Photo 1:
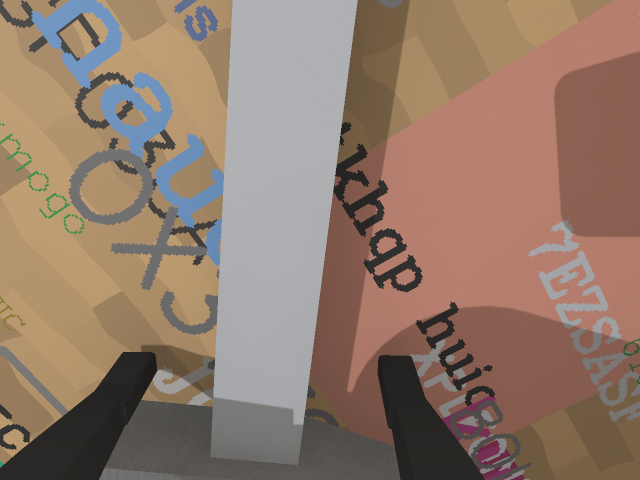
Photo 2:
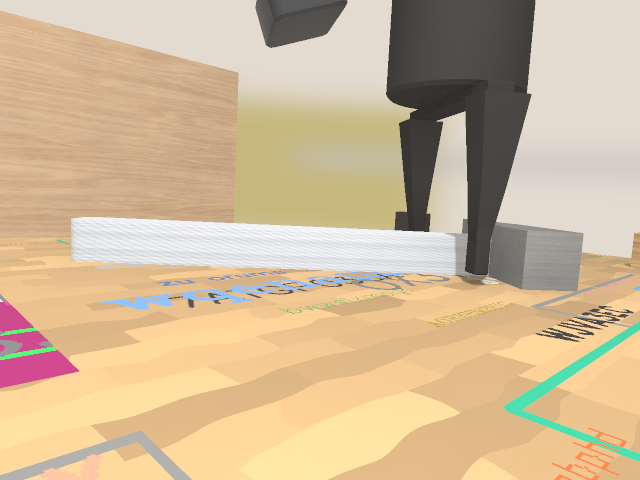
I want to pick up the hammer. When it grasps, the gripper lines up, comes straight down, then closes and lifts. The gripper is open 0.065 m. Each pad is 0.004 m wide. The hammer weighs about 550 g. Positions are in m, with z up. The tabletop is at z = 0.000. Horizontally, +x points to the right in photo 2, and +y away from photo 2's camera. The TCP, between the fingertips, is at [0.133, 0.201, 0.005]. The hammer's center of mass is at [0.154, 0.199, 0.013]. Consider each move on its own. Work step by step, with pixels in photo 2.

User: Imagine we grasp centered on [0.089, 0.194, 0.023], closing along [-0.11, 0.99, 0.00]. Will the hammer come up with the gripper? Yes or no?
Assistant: Open fingertips: [355, 223] and [380, 232]
Their height above the table: 0.023 m
Way in: clear.
Between the pads: nothing. They close 0.002 m short of it.
Answer: No

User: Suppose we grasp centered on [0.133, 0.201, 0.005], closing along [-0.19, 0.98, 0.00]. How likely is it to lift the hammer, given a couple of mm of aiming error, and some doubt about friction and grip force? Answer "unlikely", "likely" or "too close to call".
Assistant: Open fingertips: [417, 253] and [470, 271]
Their height above the table: 0.005 m
Way in: clear.
The fingers overlap it by 0.015 m from their tips.
Width at the pads: 0.024 m
Once gripped, the pads press on it about 5° from head-on.
Weight: about 550 g
Center of mass: [481, 249], 0.022 m horizontally from the middle of where it's gripped
The pads can hold that.
Answer: likely
